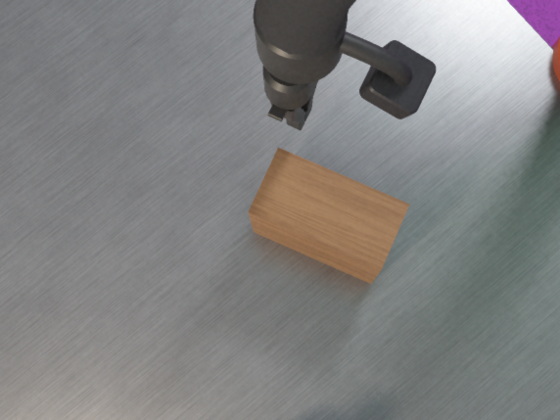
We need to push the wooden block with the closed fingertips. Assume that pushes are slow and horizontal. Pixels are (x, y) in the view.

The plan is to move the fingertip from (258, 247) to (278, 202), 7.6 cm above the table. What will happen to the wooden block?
It slides, and turns clockwise by about 25° (seen from above).
